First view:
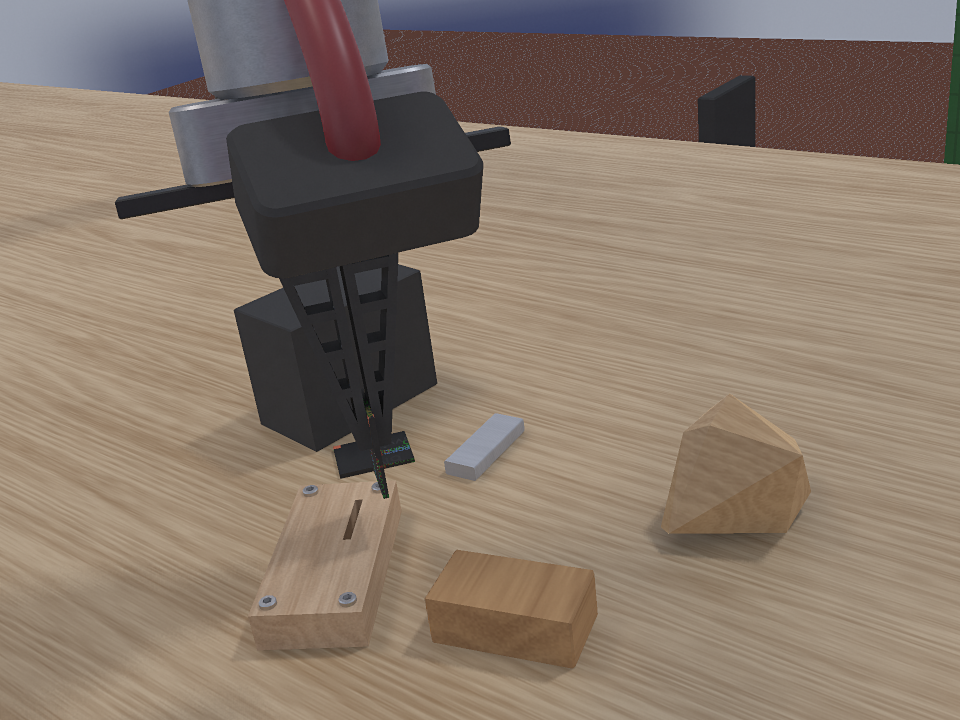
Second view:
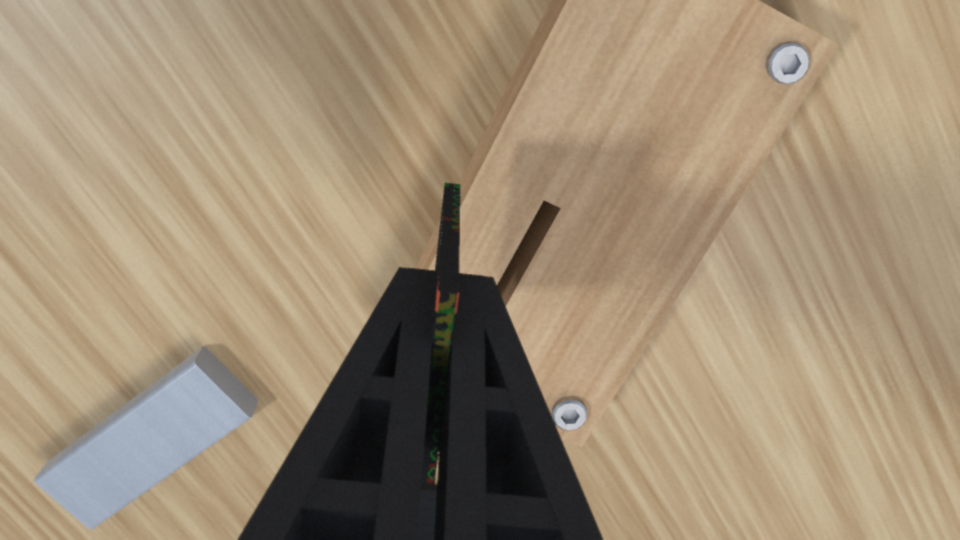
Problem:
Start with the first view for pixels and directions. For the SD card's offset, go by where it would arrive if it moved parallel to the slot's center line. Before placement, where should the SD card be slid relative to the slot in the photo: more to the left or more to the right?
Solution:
It should be slid more to the left.

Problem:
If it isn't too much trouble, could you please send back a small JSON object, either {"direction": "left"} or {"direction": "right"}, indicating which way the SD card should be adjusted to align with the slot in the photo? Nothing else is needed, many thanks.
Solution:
{"direction": "left"}

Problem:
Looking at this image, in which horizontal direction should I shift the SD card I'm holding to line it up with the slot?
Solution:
To the left.

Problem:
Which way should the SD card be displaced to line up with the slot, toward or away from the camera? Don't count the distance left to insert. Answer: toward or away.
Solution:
away

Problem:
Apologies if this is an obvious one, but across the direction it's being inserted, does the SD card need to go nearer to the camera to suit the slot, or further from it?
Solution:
further

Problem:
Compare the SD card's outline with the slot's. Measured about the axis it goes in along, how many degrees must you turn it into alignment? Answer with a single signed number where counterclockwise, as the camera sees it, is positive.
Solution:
-19 degrees

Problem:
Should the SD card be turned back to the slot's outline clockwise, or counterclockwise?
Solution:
clockwise

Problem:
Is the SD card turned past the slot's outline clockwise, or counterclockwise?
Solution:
counterclockwise

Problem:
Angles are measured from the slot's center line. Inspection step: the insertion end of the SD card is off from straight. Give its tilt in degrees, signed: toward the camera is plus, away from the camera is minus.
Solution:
2°

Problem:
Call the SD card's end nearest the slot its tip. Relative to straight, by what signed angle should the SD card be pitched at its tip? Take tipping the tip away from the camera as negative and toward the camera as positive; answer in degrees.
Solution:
-2°

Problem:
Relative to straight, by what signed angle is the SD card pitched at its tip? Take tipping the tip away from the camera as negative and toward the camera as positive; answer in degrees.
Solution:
+2°
